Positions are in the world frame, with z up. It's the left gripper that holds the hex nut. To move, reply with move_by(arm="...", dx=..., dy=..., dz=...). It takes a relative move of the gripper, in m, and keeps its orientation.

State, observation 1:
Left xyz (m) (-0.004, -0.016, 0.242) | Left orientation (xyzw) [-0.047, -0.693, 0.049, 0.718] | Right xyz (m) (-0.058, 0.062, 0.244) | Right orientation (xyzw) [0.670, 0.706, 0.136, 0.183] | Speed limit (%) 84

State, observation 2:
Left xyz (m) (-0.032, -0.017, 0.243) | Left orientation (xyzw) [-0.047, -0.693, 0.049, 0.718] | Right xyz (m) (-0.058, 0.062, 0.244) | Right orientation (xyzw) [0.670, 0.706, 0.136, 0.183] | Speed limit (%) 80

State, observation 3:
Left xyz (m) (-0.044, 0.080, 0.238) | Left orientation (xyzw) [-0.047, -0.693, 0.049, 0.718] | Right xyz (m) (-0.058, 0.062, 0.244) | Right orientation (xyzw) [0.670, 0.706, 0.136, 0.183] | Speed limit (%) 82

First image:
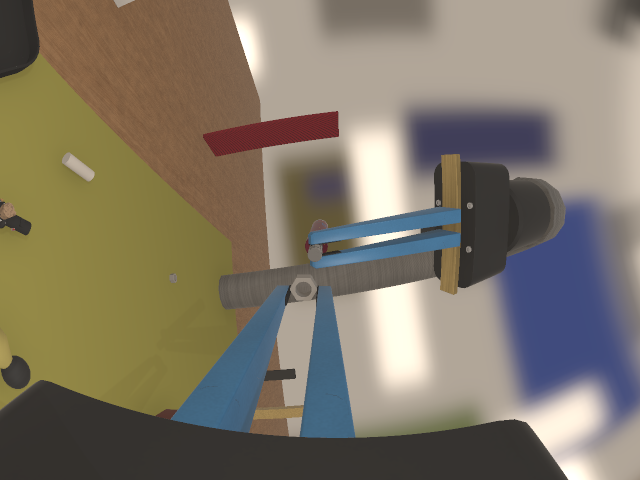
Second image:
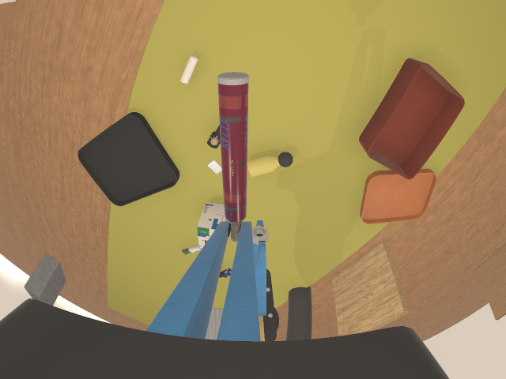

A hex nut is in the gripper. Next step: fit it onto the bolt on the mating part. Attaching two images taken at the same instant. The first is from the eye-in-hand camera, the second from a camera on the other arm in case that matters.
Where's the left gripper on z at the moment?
0.238
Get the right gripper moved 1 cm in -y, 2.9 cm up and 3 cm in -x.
move_by(arm="right", dx=-0.030, dy=-0.010, dz=0.029)
